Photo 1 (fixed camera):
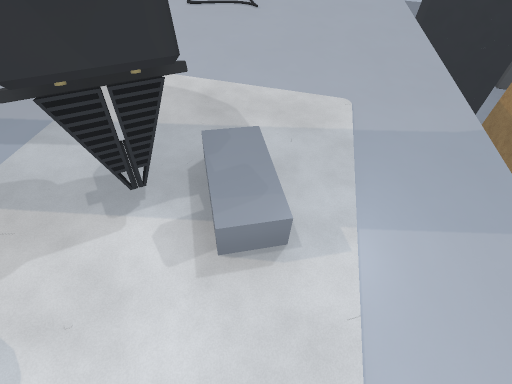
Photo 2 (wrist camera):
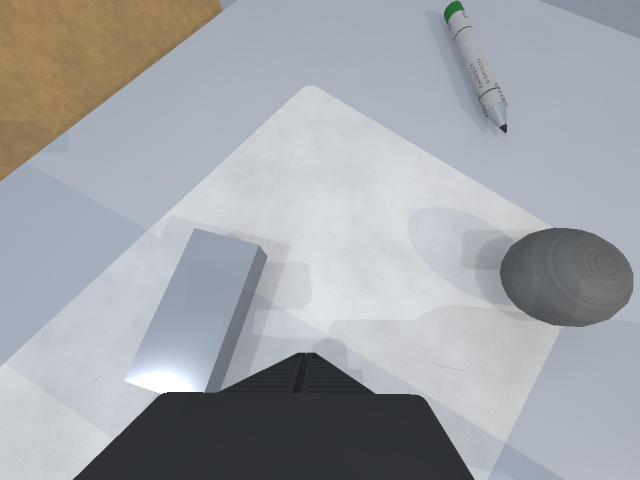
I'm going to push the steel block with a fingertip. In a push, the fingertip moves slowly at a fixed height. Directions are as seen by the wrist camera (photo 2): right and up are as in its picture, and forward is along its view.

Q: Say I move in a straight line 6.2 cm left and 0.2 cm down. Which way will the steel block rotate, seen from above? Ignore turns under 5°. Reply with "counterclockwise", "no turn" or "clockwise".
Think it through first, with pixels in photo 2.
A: The push goes from (306, 358) to (197, 361).
In photo 2, it goes mostly left.
The center of mass is at (206, 309).
The push's line passes below the center of mass.
Pushing left, below the center of mass, turns it clockwise.
Answer: clockwise
